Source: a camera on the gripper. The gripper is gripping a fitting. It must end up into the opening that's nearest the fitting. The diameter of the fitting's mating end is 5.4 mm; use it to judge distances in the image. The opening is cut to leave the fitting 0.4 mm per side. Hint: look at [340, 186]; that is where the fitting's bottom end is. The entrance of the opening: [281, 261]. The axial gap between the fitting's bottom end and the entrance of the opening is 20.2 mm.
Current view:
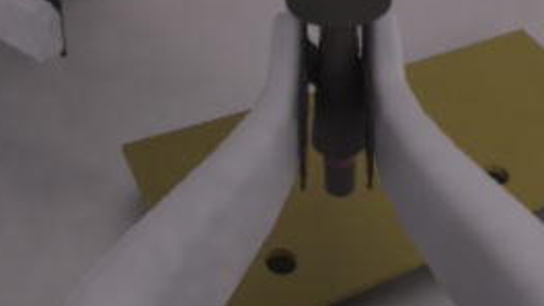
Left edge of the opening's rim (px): [265, 258]
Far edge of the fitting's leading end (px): [341, 175]
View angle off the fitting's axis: 45°
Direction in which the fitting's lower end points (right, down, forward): [0.00, 0.86, 0.50]
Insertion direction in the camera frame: [-0.14, 0.82, 0.56]
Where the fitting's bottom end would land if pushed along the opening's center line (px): [326, 254]
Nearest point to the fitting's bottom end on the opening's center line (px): [289, 193]
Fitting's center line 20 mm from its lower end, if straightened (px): [356, 102]
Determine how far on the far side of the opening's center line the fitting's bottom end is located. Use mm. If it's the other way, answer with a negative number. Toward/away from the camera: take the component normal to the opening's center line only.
+3.3
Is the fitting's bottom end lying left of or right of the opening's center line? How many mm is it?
8.2 mm right
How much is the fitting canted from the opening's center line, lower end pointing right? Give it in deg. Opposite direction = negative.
+8
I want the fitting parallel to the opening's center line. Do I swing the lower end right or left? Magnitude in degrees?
8° left
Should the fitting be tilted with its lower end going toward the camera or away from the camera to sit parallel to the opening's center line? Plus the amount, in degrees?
4° away
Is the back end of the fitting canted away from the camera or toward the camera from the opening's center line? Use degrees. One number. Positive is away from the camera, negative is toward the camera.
+4
